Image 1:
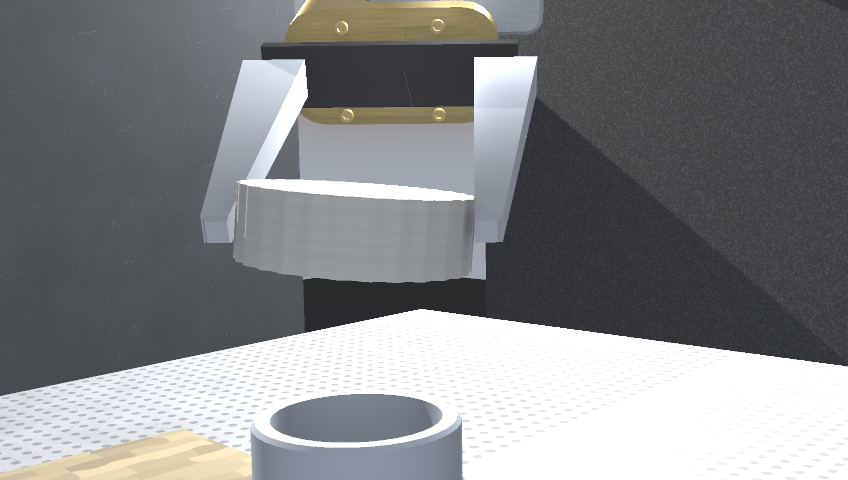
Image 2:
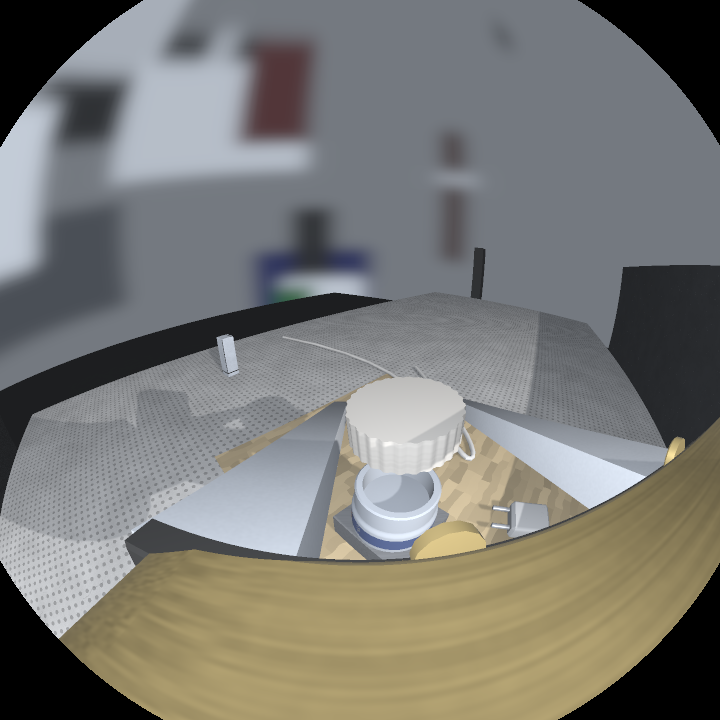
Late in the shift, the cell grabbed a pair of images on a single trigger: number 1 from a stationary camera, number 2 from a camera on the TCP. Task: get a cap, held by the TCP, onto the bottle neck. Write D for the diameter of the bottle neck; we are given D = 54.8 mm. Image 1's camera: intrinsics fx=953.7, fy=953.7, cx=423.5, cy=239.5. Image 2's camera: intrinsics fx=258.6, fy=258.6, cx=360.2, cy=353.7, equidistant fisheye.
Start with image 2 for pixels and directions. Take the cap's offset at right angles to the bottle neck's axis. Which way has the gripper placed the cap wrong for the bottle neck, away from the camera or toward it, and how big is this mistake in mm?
Away from the camera, 1 mm.
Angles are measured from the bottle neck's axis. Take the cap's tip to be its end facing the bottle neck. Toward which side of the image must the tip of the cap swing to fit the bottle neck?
Left
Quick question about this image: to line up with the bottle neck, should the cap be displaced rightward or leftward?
It should be displaced rightward.
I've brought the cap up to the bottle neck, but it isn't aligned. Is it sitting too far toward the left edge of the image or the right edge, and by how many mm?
The left edge, 1 mm
